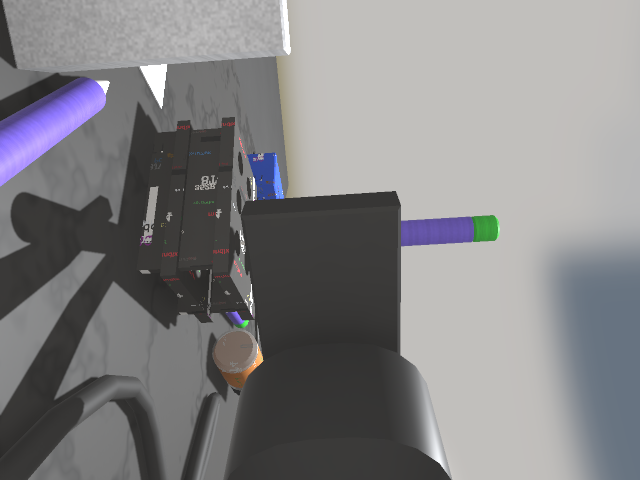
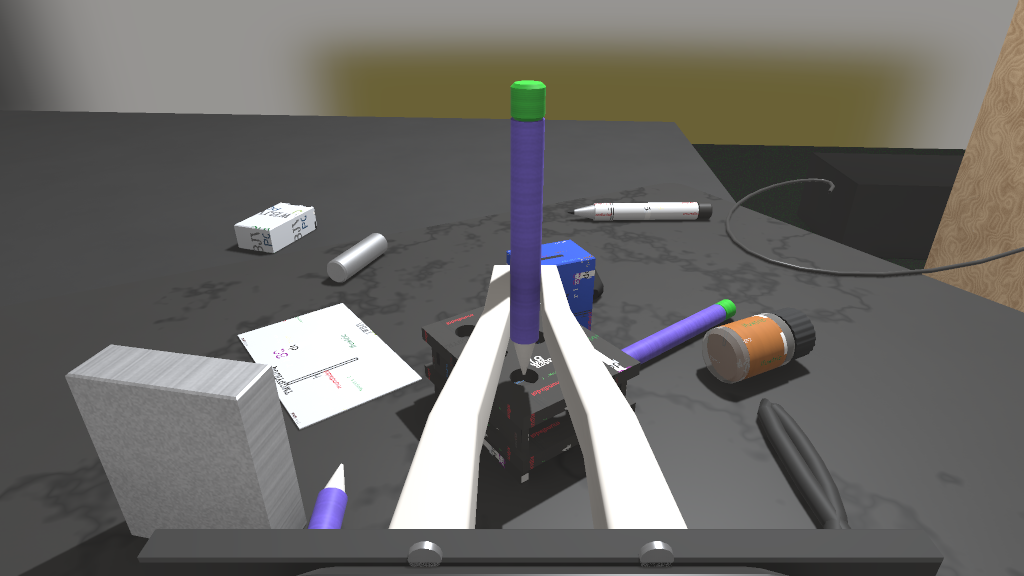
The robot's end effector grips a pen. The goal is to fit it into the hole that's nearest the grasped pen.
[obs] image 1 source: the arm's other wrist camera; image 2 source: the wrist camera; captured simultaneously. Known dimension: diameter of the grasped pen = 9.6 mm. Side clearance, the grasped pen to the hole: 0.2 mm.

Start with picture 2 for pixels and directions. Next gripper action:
It's lined up and straight, so slide it straight in.
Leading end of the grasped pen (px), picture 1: [240, 243]
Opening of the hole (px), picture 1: [237, 243]
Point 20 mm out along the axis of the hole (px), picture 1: [290, 240]
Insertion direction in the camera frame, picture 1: [-1.00, 0.06, 0.03]
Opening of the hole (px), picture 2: [524, 376]
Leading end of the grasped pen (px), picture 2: [524, 374]
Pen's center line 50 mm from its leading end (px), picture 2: [525, 239]
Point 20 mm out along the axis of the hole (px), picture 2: [524, 326]
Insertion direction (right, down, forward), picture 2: [0.00, 0.89, 0.46]
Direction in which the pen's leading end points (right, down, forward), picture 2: [0.00, 0.89, 0.46]
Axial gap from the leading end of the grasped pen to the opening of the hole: 1.2 mm
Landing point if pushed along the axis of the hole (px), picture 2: [523, 376]
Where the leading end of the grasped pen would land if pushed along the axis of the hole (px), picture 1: [237, 243]
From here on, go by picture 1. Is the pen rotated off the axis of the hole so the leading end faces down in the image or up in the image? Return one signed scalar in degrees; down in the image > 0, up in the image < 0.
-0.1
